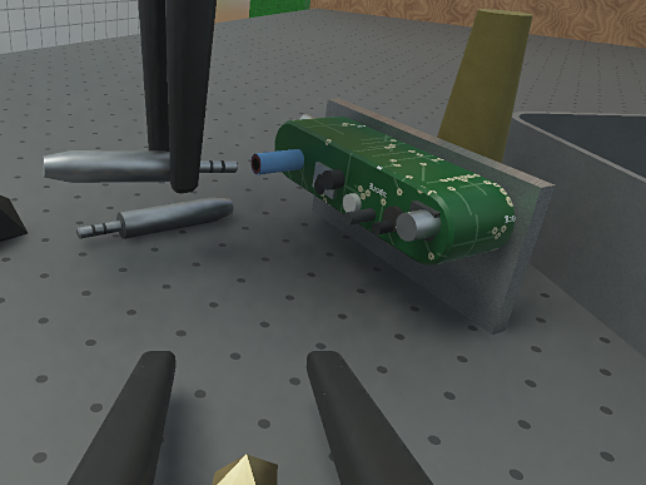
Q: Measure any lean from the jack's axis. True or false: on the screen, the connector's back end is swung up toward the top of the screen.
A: True

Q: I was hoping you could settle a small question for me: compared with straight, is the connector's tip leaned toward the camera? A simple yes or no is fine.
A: Yes
